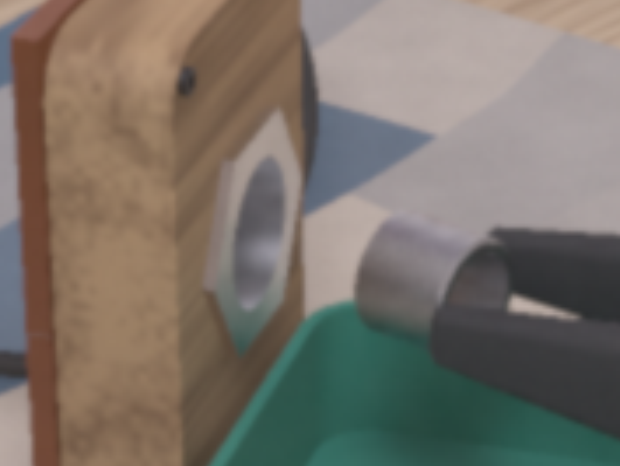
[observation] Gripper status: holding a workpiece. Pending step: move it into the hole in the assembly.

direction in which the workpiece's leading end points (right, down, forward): [-0.77, -0.27, 0.57]

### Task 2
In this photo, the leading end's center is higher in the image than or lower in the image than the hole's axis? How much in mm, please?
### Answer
3 mm lower

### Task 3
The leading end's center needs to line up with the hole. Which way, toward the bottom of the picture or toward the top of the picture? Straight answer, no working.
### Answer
up
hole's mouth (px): (259, 232)
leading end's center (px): (394, 270)
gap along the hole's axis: 27 mm

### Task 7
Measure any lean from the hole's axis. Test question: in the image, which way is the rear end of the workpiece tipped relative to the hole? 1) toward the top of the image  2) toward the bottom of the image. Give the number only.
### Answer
2

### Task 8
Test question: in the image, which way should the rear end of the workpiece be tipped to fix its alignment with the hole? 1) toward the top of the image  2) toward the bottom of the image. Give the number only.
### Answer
1
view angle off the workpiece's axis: 56.1 degrees

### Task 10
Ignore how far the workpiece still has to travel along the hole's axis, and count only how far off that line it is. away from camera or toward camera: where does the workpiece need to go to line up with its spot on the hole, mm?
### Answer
away from camera, 5 mm

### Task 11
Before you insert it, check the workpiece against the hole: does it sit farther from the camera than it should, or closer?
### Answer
Closer
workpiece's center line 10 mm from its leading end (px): (439, 287)
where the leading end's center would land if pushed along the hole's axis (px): (249, 248)
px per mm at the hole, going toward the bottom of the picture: 5.6
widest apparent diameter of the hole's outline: 154 px
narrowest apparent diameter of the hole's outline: 48 px
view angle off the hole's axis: 72.0 degrees

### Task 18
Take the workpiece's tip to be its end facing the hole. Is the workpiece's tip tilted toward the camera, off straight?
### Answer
No.

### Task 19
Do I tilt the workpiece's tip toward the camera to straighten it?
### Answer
Yes.
